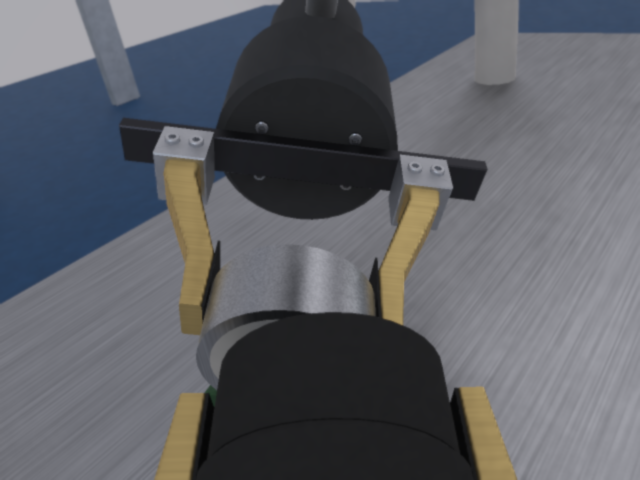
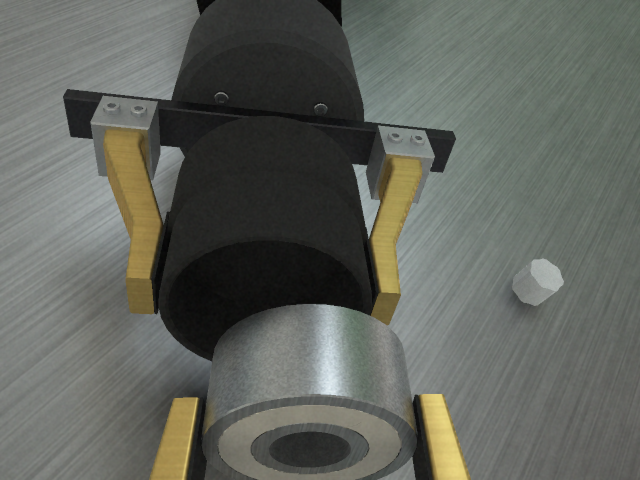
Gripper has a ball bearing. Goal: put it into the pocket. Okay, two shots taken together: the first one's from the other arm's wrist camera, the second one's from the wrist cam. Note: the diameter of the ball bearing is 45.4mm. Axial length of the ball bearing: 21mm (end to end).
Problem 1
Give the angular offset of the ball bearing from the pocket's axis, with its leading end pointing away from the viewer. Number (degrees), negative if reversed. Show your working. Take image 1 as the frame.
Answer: Leading end at [287, 367]
20 mm back along its center line: [292, 304]
If it were straight, that would be at [290, 303]
The difference has a component of 0.9 px away from the viewer
At about 2.25 px/mm, that's 0.9 / 2.25 = 0.4 mm
Its back end leans asin(0.4 / 20) = 1° that way, so its leading end points toward the viewer
Answer: -1

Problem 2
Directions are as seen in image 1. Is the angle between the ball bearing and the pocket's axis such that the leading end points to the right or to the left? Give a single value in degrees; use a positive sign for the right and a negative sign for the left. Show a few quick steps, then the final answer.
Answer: Leading end at [287, 367]
20 mm back along its center line: [292, 304]
If it were straight, that would be at [290, 303]
The difference has a component of 2.9 px to the right
At about 3.62 px/mm, that's 2.9 / 3.62 = 0.8 mm
Its back end leans asin(0.8 / 20) = 2° that way, so its leading end points to the left
Answer: -2

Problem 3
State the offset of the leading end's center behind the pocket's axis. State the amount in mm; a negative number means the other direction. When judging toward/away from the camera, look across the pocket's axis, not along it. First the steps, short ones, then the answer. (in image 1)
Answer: Image 1: leading end at [287, 367], pocket at [331, 378]
Image 2: leading end at [309, 364], pocket at [267, 312]
Let g be the gap along the axis, d the offset away from image 1's camera, and s the offset to the right in image 1
s ≈ -10.4 mm
In image 1 it looks 2.9 mm out along the axis: 0.86 g - 0.51 d - 0.02 s = 2.9
In image 2 it looks 12.2 mm out along the axis: 0.78 g + 0.63 d - 0.02 s = 12.2
Solving: g = 8.3 mm, d = 8.7 mm
Answer: 8.7

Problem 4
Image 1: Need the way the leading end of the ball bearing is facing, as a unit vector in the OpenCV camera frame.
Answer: [-0.03, 0.69, -0.72]

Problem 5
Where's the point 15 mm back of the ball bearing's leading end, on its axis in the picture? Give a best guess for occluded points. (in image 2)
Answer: [309, 423]

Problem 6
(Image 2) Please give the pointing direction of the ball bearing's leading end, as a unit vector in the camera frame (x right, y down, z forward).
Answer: [-0.02, -0.70, 0.72]

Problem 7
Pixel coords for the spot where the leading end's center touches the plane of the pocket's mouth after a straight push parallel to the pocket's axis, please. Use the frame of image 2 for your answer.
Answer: [307, 335]

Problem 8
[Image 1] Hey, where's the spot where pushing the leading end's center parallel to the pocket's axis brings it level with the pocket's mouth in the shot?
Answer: [286, 397]

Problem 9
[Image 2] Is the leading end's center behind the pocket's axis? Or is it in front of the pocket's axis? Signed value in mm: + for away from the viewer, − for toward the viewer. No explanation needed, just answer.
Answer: 9.7

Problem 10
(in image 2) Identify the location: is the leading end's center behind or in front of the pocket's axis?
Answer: behind
